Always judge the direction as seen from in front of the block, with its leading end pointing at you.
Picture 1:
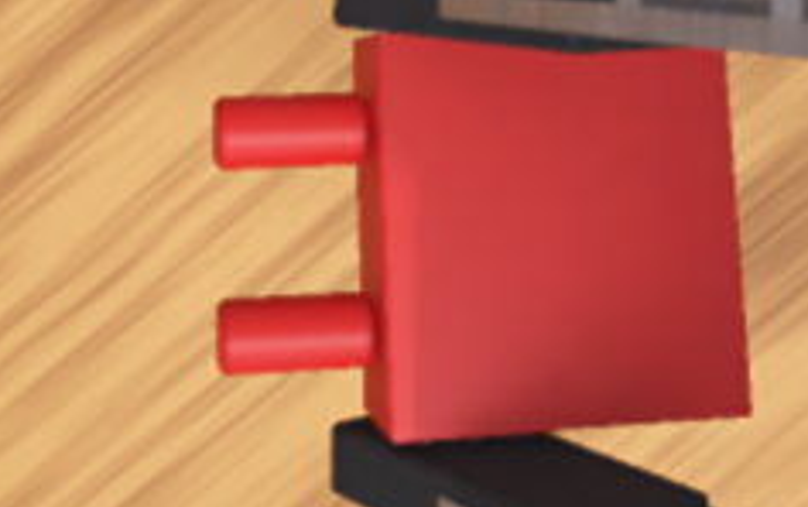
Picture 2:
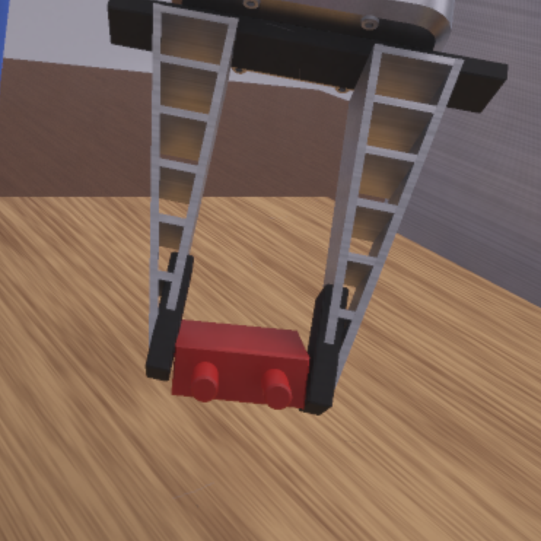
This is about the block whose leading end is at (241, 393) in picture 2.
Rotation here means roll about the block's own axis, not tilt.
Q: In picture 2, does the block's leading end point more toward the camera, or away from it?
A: toward
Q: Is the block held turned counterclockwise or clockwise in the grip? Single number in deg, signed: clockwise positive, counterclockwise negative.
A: -6.5
